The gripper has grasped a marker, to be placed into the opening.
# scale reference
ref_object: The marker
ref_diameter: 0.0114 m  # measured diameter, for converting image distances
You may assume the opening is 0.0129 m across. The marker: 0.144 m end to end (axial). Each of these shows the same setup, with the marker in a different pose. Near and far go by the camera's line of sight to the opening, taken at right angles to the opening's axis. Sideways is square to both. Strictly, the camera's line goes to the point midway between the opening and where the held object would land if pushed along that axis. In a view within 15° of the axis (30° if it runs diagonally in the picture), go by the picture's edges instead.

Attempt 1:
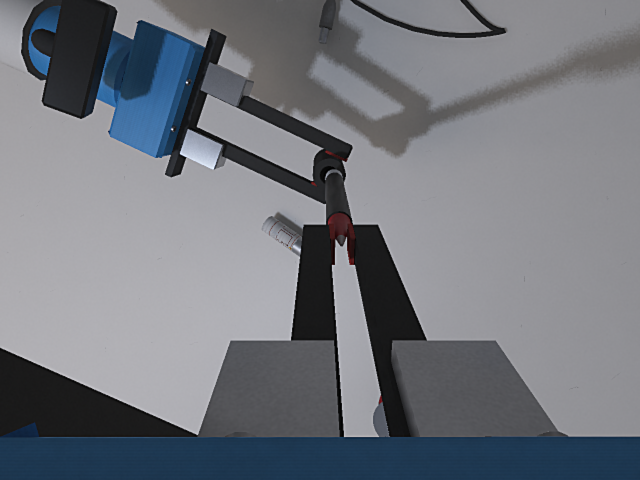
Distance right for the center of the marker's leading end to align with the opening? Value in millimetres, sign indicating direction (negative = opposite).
-3.0

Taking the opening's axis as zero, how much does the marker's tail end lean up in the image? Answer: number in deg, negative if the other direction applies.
2

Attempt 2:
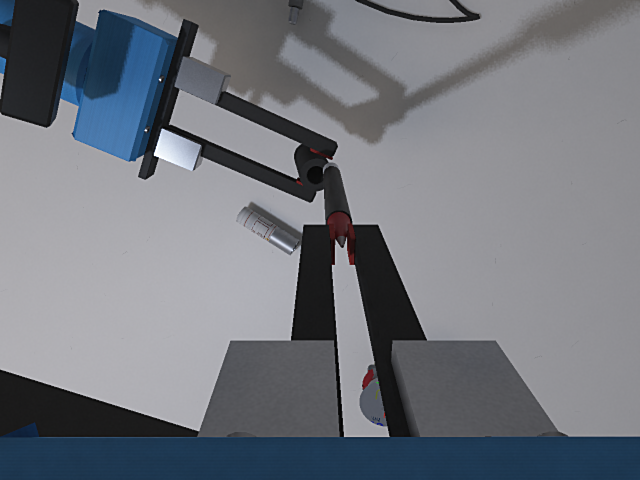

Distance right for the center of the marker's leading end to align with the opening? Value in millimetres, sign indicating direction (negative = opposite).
-10.6

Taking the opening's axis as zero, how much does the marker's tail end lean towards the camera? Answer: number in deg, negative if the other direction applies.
8

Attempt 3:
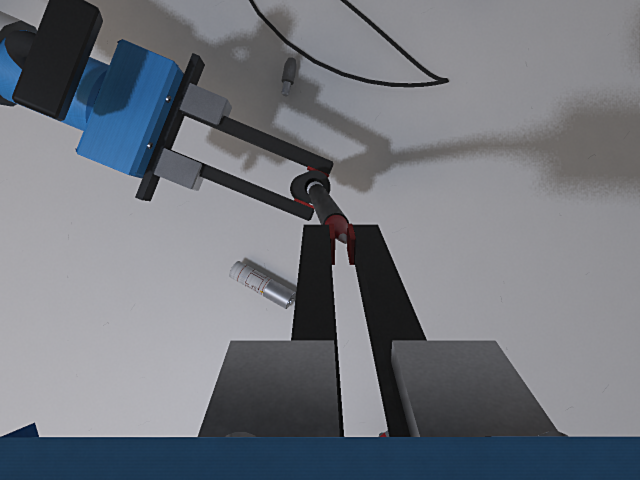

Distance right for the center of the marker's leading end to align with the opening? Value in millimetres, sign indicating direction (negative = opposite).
0.0

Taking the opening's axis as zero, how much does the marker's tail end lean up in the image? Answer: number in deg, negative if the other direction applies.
-9

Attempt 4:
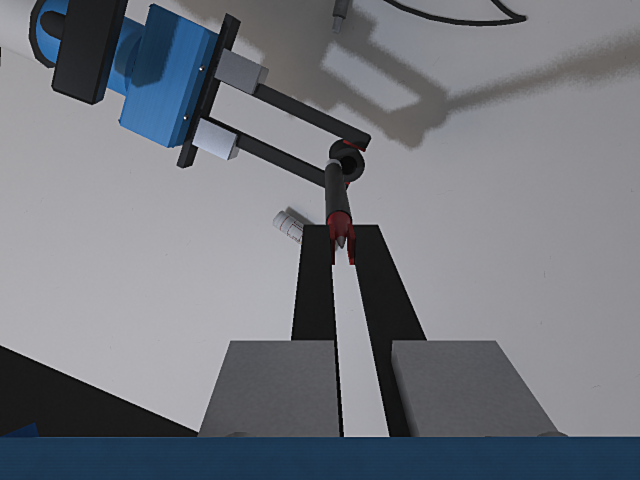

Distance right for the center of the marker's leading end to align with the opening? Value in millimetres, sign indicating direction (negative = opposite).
10.1

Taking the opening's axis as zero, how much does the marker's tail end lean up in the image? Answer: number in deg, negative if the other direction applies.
-1

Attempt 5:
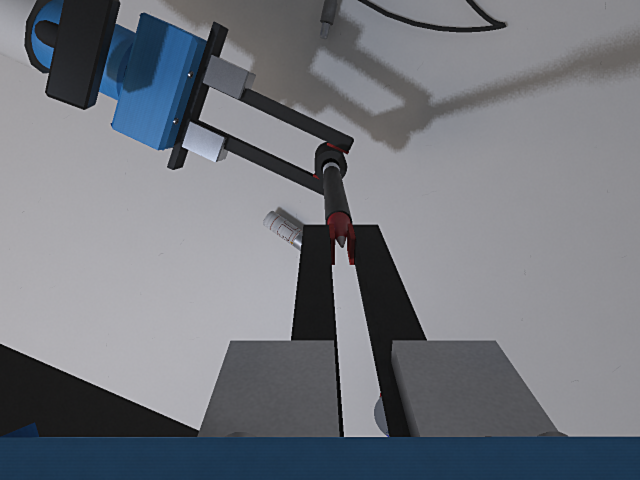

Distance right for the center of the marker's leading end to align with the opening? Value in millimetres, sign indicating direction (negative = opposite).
0.0

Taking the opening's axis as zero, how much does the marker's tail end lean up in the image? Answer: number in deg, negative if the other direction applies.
0

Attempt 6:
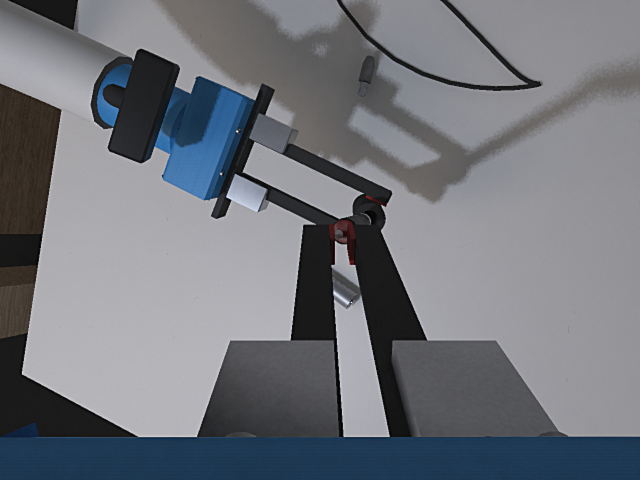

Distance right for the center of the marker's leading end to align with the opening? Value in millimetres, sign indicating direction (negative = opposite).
5.3

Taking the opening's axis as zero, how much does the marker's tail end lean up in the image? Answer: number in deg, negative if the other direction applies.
10
